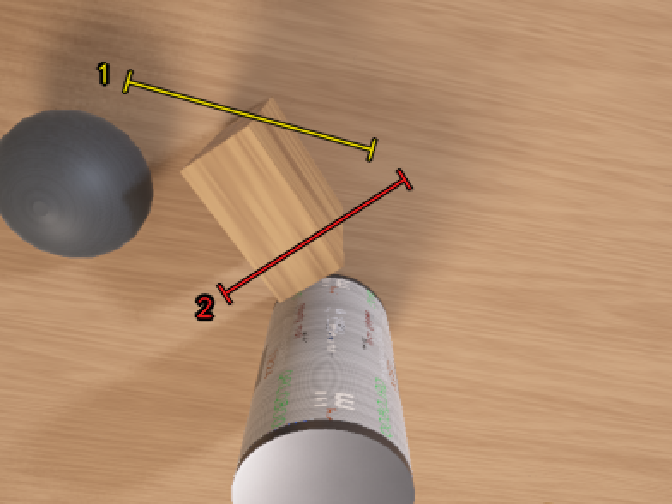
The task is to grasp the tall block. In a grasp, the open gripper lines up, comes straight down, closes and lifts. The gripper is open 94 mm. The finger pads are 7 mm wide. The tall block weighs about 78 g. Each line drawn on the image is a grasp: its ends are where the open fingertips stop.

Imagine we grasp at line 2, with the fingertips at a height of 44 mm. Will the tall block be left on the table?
No
